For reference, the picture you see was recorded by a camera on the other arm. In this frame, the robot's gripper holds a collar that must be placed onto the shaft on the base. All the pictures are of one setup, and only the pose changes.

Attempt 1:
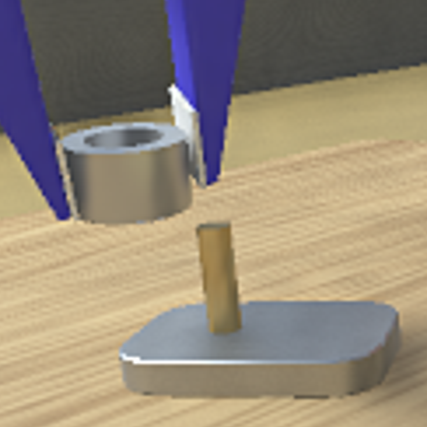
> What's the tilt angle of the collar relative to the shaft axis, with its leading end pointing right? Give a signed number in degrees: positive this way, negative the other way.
-2

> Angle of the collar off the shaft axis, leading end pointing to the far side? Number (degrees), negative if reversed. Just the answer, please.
+6

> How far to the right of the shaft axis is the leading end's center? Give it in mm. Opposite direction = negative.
-17.2

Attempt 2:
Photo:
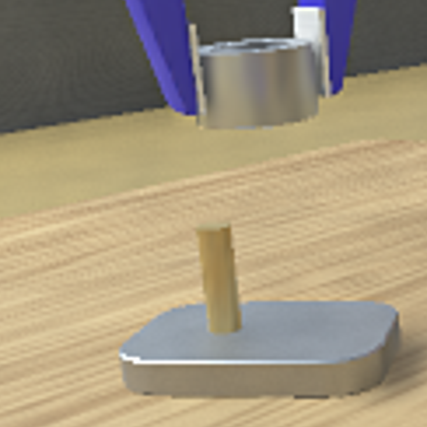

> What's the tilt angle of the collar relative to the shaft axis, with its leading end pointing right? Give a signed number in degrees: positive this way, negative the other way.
0

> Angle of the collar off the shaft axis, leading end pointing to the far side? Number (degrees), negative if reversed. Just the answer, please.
+2

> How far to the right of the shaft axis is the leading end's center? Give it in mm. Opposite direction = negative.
+12.5

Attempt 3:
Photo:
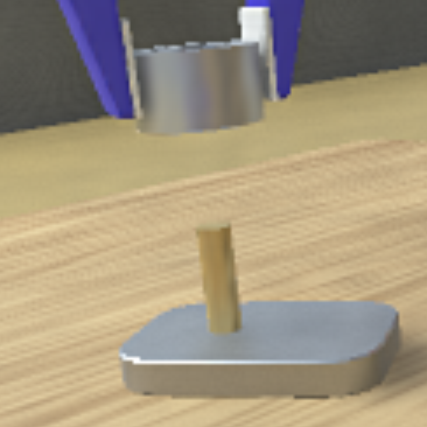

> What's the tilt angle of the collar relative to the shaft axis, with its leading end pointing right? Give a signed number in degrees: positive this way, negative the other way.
0

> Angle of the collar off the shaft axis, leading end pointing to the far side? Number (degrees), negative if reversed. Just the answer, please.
0

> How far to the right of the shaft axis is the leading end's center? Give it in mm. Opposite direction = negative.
0.0

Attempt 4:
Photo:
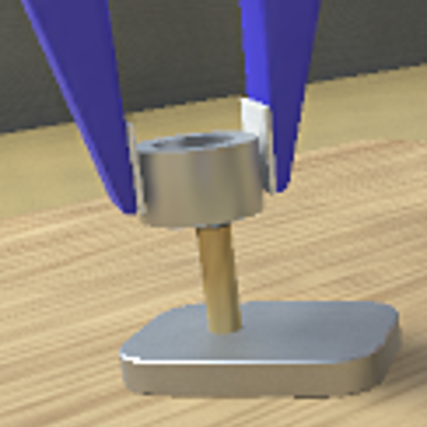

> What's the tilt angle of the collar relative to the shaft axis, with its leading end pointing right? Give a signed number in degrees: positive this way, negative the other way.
0

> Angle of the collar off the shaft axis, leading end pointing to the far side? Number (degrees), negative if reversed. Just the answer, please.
0

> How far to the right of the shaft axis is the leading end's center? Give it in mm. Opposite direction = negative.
-2.1

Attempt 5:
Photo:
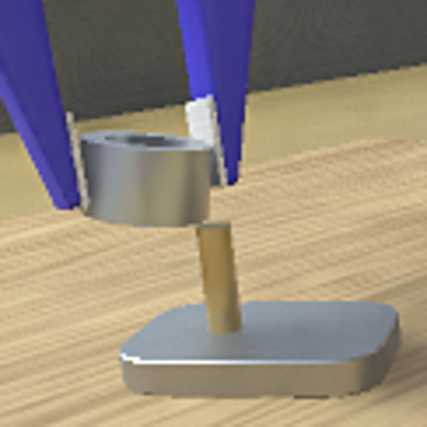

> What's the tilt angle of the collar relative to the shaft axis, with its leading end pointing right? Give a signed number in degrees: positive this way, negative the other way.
-10

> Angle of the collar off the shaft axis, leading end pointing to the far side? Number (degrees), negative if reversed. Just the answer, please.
0

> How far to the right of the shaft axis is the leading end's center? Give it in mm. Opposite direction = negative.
-14.4

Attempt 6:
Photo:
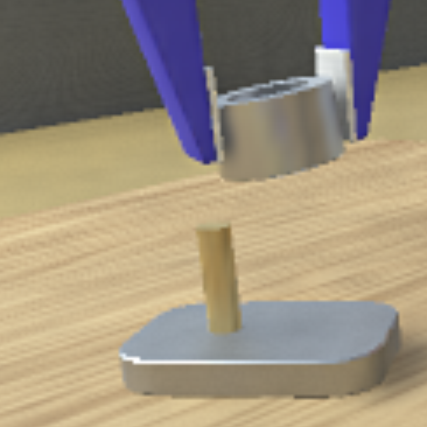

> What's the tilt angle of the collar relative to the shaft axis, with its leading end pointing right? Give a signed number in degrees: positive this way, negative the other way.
+7

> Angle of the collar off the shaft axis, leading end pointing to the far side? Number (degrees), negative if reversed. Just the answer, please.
+1

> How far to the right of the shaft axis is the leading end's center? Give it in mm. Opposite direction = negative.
+16.6

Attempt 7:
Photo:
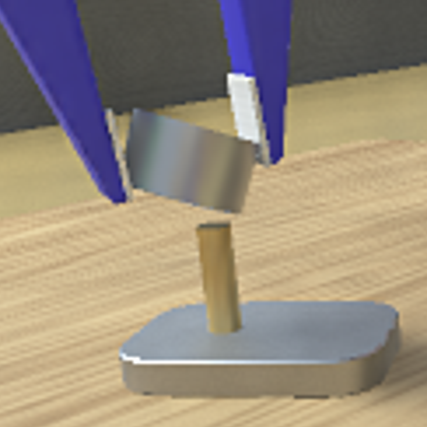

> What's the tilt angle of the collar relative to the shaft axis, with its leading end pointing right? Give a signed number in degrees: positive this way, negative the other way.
-21

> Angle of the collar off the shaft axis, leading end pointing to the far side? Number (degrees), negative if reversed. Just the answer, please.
-6

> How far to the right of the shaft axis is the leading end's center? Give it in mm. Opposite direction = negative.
-6.4

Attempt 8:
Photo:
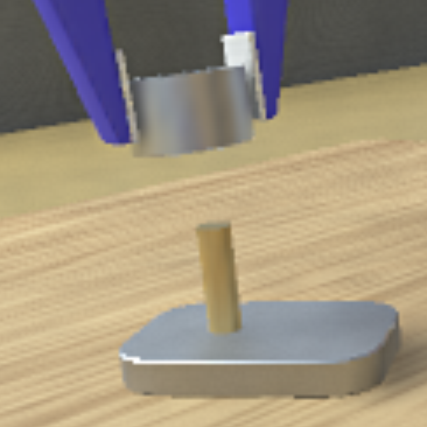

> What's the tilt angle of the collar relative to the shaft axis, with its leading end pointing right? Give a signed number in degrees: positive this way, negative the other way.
+3

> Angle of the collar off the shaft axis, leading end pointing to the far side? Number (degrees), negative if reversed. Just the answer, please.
-3

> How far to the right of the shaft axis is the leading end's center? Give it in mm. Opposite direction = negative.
-2.1
